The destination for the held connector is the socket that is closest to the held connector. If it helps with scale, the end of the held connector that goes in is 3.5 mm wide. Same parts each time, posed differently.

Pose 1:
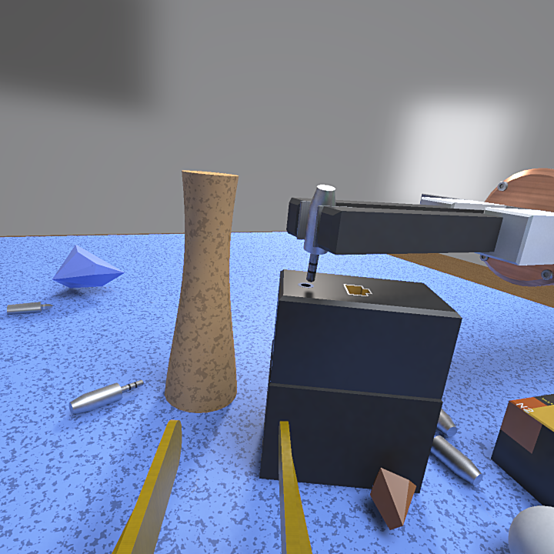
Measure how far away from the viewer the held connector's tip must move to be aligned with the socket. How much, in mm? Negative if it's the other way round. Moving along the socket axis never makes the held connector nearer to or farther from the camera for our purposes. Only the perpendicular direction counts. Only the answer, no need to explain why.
2.5
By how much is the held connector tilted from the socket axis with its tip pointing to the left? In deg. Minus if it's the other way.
2
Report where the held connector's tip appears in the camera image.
[310, 280]
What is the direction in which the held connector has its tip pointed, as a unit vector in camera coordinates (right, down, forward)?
[-0.10, 0.87, 0.49]

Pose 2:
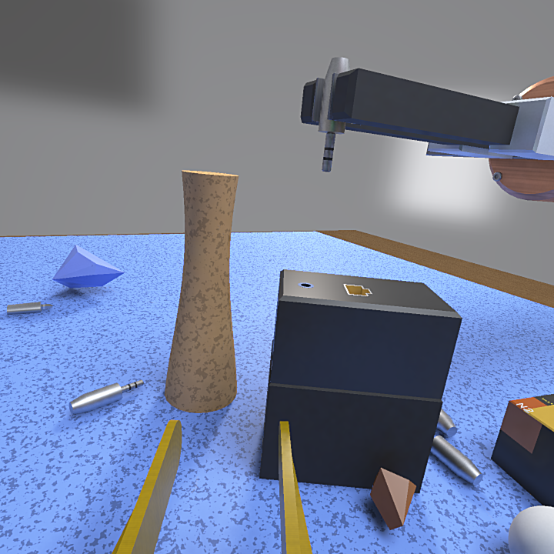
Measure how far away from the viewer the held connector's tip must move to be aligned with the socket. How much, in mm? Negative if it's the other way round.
-1.4
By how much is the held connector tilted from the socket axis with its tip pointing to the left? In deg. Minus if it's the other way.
0
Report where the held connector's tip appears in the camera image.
[326, 171]
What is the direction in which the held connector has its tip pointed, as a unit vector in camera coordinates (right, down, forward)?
[-0.09, 0.95, 0.29]

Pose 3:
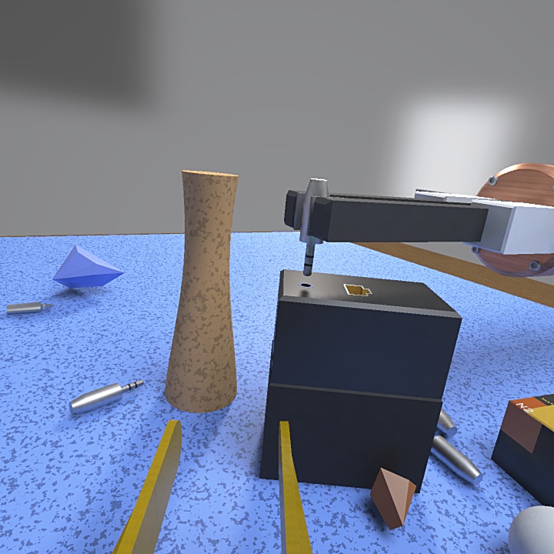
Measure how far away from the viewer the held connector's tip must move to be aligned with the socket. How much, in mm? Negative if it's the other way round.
0.0
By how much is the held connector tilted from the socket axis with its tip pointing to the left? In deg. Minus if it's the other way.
0
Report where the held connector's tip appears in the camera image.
[307, 275]
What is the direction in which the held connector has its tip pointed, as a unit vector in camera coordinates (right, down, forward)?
[-0.09, 0.95, 0.29]

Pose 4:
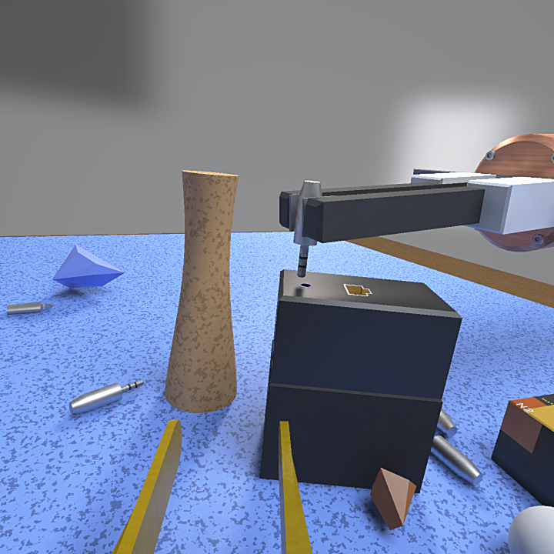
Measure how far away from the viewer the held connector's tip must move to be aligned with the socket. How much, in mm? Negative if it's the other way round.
-0.7
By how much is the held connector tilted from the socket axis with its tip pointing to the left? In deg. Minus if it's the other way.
0
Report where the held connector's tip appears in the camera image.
[301, 276]
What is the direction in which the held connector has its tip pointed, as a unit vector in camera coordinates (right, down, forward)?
[-0.09, 0.95, 0.29]

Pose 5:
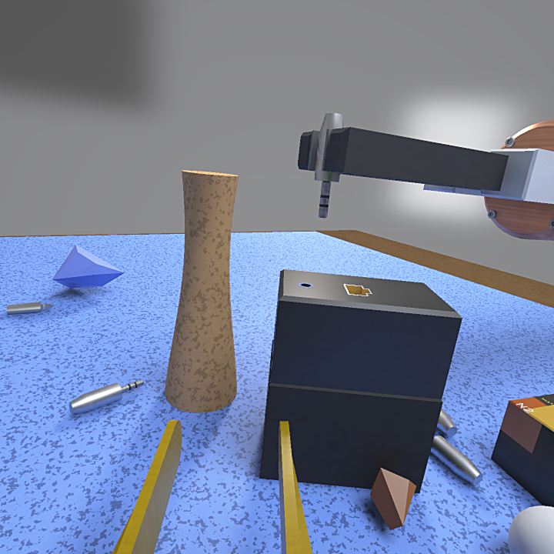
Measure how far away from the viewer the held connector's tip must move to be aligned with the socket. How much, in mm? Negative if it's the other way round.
-2.2
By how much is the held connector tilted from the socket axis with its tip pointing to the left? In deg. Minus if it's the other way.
-1
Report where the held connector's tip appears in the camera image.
[322, 217]
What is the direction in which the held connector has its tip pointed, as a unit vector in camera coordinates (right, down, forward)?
[-0.08, 0.97, 0.23]
